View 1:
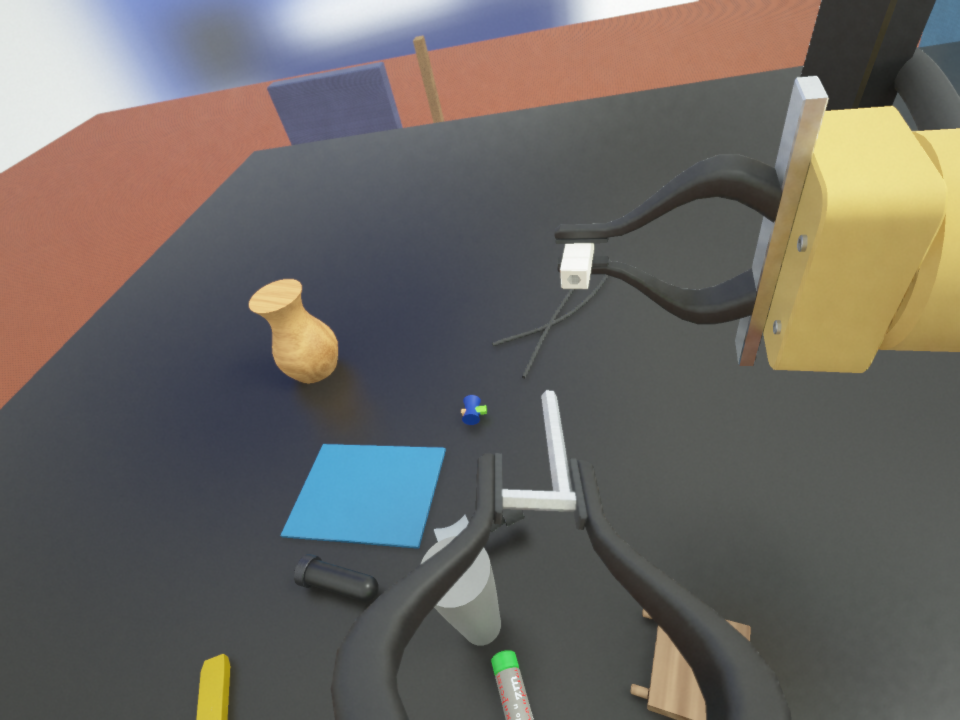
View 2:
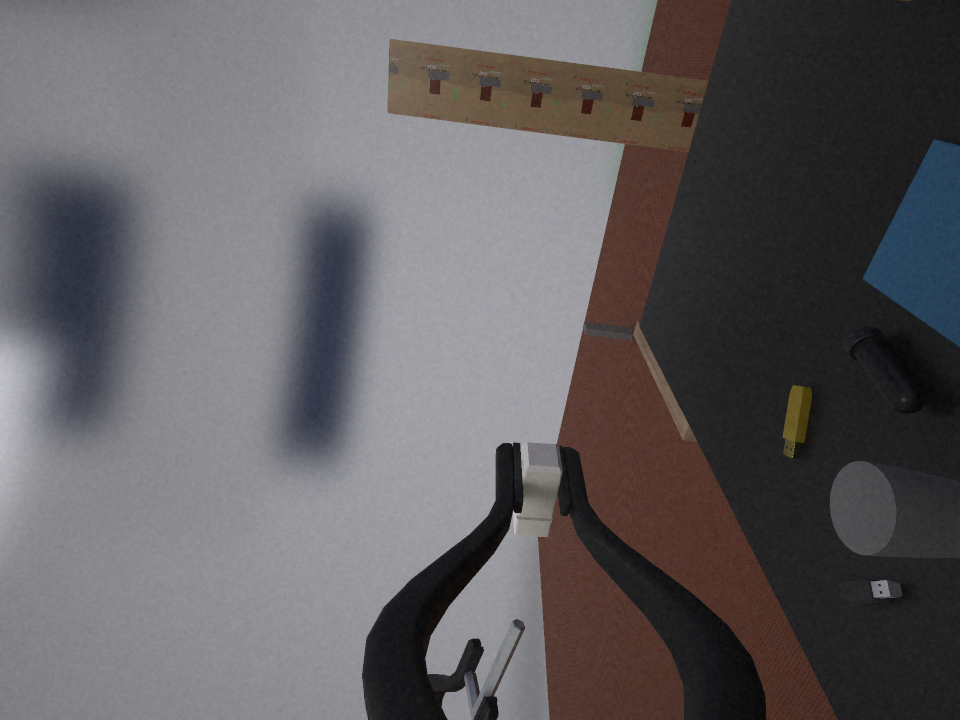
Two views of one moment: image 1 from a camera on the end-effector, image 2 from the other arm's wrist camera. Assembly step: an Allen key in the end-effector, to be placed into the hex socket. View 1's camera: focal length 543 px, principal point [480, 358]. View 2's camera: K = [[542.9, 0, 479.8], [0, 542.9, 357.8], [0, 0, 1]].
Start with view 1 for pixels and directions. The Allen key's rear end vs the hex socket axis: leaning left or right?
right

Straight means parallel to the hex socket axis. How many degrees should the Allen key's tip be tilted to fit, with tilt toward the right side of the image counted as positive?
11°

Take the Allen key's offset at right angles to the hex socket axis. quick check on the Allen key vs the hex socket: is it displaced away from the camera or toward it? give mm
away from the camera, 2.9 mm

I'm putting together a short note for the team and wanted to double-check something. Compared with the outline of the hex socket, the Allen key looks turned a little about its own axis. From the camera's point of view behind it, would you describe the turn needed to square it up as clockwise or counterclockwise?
Counterclockwise

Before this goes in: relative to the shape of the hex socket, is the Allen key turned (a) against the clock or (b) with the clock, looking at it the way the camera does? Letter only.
b

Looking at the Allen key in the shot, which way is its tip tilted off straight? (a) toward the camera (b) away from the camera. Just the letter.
b
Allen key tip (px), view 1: [548, 395]
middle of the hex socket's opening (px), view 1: [574, 279]
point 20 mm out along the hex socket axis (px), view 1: [567, 318]
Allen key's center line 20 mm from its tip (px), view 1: [555, 440]
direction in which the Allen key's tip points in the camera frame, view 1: [0.02, -0.53, 0.85]
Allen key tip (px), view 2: [518, 624]
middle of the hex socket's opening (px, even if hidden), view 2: [530, 521]
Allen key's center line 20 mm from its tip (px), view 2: [498, 669]
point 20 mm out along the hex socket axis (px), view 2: [521, 568]
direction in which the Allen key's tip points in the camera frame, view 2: [0.31, -0.89, -0.32]
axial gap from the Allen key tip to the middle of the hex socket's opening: 5.09 cm
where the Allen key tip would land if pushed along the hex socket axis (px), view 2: [539, 516]
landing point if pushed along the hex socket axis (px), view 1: [569, 285]

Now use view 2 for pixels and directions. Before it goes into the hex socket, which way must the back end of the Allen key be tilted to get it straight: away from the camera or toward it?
The back end must be tilted 17° away from the camera.
